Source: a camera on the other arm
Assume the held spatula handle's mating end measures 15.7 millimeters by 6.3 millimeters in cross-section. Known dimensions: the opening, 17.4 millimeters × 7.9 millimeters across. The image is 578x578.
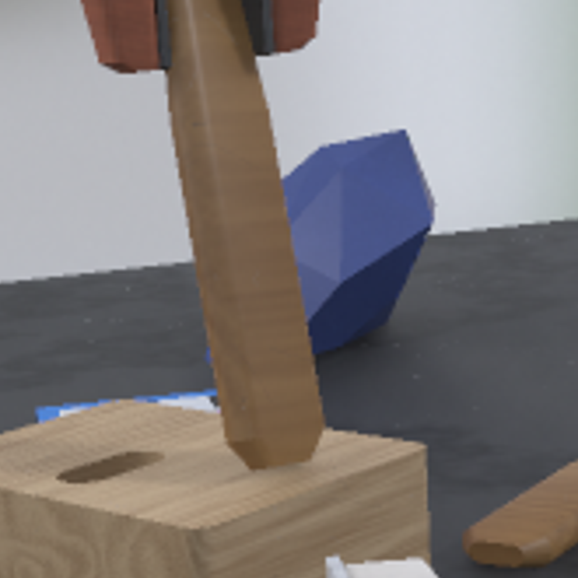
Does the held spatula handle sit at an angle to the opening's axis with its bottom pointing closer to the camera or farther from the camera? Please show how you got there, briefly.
If it were straight, the held spatula handle would be seen about 75° from end-on
It's seen about 90° from end-on
Its top leans 90 - 75 = 15° farther from the camera, so its bottom points closer to the camera
=> Closer
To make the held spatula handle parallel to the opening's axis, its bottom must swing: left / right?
Left
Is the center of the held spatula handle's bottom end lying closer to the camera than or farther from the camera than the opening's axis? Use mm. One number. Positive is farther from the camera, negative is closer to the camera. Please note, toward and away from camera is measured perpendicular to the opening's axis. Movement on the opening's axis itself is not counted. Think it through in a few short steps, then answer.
Bottom at (281,465), opening at (111,466)
Gap along the axis ≈ 1.0 mm
Pushed straight in, it lands at (281,473)
Its miss has a component of 18.6 px closer to the camera
Scale that way ≈ 1.97 px/mm
Offset = 18.6 / 1.97 = 9.4 mm
=> -9.4
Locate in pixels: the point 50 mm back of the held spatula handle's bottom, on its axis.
(214,84)
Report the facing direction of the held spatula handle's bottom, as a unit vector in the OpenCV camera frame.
[0.17, 0.99, -0.02]
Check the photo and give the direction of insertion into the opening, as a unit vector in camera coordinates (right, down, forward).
[0.10, 0.96, 0.25]
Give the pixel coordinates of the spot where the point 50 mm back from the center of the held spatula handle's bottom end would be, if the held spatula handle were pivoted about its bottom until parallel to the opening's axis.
(257,71)
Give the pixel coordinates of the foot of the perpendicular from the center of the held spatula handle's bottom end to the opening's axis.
(110,459)
